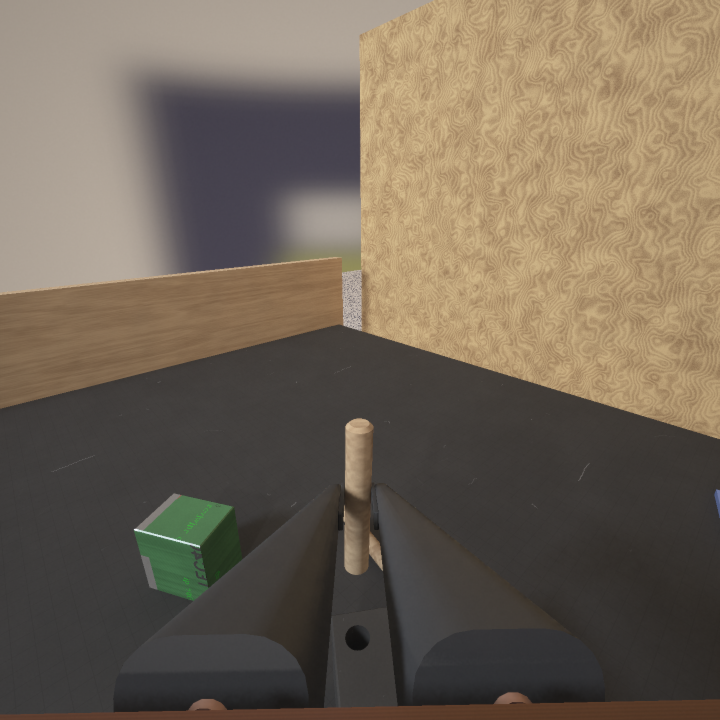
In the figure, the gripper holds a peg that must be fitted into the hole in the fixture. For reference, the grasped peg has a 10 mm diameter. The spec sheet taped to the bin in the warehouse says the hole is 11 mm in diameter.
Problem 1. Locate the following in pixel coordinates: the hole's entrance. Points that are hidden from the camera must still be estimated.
(357,637)

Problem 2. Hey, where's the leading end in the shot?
(356,567)

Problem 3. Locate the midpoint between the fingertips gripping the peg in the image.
(357,489)

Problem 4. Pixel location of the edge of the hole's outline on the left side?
(345,637)

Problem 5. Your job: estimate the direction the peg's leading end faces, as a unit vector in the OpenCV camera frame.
[-0.02, 0.94, 0.33]

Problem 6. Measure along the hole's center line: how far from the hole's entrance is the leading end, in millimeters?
36.2 mm

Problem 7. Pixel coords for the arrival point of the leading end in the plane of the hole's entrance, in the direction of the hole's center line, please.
(357,627)

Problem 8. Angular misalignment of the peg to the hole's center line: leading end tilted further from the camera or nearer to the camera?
Nearer

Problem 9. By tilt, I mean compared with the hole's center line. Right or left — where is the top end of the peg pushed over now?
It is pushed over to the right.

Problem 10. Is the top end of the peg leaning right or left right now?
Right

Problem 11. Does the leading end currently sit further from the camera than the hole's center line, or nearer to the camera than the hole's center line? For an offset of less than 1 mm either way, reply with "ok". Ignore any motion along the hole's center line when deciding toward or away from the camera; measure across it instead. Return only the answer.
Further

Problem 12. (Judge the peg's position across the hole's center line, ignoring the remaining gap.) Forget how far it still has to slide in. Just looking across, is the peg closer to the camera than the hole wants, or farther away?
farther away
